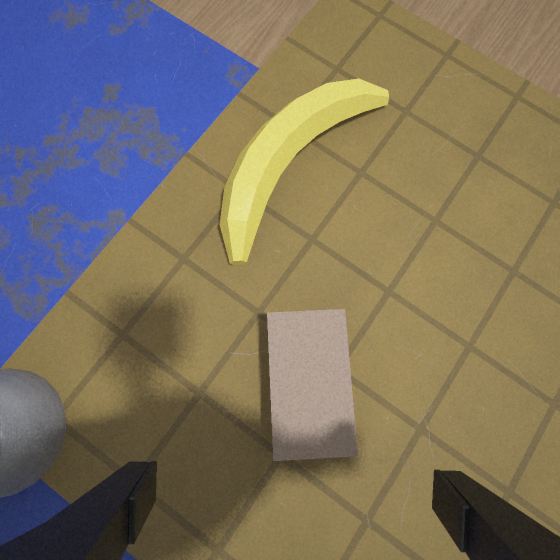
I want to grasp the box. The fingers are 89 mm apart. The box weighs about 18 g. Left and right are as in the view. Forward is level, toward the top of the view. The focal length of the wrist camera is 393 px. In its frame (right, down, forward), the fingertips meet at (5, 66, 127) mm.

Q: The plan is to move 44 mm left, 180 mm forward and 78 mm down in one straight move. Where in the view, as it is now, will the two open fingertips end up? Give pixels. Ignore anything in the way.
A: (140, 126) and (285, 133)

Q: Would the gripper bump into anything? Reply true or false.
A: true
